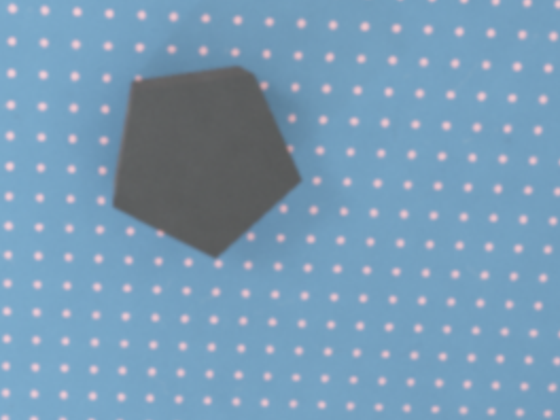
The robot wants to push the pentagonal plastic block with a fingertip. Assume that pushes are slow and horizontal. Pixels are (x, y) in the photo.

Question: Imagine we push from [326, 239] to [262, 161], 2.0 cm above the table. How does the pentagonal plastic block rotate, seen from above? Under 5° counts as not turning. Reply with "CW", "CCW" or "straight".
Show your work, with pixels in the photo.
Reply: In the photo, it goes mostly up.
The center of mass is at [198, 154].
The push's line passes right of the center of mass.
Pushing up, right of the center of mass, turns it counterclockwise.
Answer: CCW
